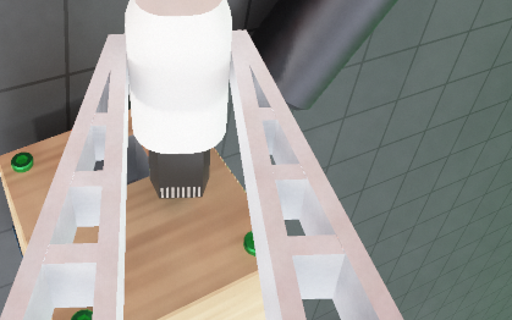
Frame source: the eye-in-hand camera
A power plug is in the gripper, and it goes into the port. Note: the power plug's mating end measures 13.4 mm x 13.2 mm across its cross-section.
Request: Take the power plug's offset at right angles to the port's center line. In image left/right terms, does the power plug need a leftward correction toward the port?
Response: Yes
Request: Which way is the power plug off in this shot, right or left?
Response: It's off to the right.
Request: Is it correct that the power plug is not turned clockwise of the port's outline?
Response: No
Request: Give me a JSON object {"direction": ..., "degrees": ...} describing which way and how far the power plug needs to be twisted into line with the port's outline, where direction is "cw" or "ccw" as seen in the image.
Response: {"direction": "ccw", "degrees": 24.4}
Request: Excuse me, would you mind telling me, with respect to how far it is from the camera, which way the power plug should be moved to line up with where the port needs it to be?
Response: Farther from the camera
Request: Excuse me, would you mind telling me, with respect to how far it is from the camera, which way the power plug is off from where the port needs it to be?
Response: Too near the camera
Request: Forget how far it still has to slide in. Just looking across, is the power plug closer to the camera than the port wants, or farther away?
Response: closer
